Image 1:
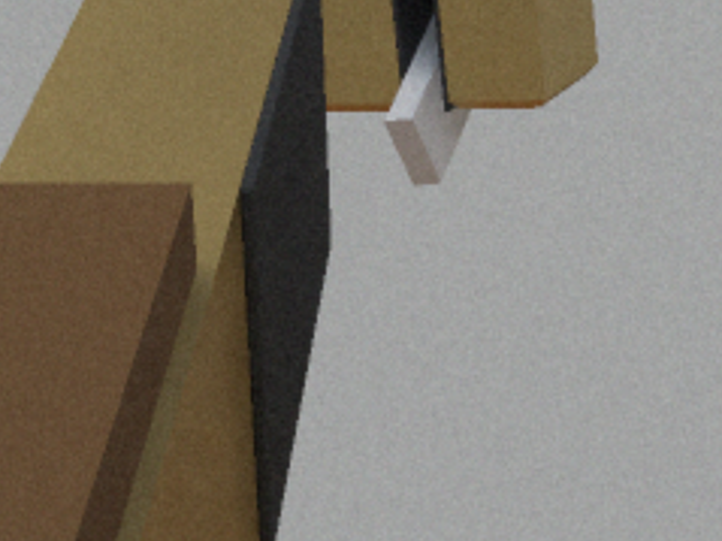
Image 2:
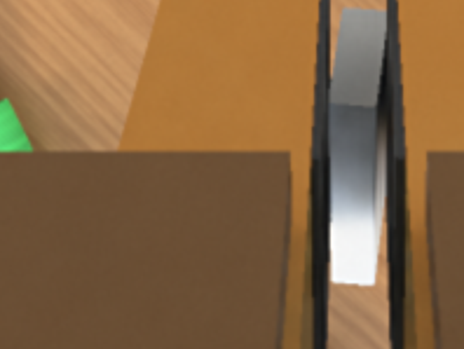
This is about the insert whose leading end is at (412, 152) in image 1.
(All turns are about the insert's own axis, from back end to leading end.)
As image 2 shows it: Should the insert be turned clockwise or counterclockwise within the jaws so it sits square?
Counterclockwise

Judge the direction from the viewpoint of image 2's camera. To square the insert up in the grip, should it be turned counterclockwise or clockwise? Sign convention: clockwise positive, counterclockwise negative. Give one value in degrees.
-6

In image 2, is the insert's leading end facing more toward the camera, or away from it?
Away

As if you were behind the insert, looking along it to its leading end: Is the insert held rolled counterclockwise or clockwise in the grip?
Clockwise

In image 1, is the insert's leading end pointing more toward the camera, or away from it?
Toward

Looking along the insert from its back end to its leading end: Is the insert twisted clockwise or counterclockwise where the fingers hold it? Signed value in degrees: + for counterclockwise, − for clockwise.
-6
